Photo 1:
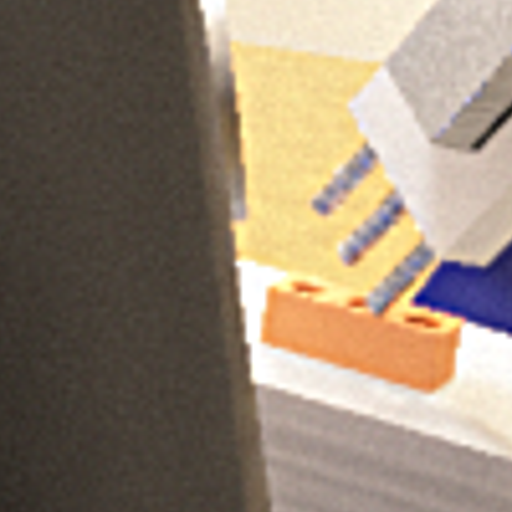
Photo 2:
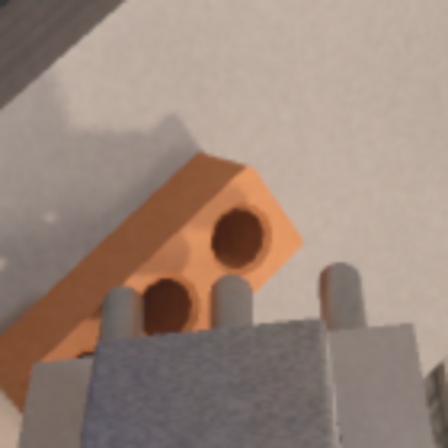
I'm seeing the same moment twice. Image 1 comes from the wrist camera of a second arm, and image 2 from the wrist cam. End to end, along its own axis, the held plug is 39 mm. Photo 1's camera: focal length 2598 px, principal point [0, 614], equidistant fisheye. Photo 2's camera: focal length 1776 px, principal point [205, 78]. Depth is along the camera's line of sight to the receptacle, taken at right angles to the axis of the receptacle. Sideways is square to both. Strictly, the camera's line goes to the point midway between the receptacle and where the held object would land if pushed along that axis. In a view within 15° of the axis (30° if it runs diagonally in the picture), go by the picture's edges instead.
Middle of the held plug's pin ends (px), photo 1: [346, 257]
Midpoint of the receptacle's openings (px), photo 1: [365, 302]
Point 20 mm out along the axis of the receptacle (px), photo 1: [389, 151]
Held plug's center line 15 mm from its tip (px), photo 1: [420, 180]
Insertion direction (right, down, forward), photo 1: [-0.11, 0.90, 0.42]
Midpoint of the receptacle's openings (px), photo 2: [167, 310]
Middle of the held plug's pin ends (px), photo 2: [231, 292]
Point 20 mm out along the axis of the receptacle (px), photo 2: [309, 375]
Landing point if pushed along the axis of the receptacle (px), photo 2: [196, 278]
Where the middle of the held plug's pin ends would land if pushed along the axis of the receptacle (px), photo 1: [340, 296]
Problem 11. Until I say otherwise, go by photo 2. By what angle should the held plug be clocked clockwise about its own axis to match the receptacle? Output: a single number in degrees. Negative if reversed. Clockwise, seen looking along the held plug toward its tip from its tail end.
-25
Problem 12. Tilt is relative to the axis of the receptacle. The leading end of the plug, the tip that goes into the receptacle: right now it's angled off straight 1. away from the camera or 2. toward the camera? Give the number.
1
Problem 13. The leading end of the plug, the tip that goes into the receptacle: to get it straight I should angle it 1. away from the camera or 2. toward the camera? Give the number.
2
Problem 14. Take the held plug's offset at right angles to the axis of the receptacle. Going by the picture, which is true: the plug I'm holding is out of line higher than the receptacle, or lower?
higher
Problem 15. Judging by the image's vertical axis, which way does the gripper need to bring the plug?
Down
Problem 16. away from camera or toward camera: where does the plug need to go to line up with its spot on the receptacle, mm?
toward camera, 1.3 mm
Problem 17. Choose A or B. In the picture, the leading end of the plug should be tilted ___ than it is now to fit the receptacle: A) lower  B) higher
A
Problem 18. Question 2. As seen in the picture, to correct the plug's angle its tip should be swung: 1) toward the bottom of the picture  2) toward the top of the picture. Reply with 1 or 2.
1
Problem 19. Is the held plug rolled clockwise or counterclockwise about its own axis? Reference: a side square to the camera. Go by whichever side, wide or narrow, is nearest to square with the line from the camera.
Counterclockwise
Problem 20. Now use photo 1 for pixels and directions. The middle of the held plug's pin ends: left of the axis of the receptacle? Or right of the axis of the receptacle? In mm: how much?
Left, 3.2 mm
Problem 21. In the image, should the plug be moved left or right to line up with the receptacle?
Right
